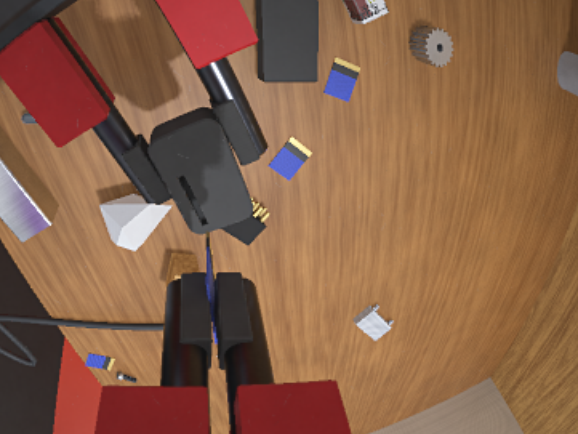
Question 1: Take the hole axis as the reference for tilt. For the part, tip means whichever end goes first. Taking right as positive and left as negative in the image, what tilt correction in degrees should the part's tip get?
-3°
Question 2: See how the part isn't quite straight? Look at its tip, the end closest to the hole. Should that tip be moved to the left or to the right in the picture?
Left
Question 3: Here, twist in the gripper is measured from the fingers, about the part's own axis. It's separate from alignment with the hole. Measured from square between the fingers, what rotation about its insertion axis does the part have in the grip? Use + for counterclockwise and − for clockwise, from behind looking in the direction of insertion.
8°
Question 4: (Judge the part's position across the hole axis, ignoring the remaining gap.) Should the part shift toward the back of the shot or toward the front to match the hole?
Toward the front
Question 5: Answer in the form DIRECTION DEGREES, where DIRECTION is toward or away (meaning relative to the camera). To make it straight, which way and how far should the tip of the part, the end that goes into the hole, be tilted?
toward 7
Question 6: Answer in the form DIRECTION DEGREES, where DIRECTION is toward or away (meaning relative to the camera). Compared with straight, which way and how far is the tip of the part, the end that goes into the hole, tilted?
away 7
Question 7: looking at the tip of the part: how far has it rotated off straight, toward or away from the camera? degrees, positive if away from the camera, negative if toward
+7°
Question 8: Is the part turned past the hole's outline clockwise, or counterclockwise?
clockwise
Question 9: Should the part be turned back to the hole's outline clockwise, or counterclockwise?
counterclockwise
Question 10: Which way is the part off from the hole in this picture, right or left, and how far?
Right, 4.5 mm
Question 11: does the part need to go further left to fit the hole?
yes
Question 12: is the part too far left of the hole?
no
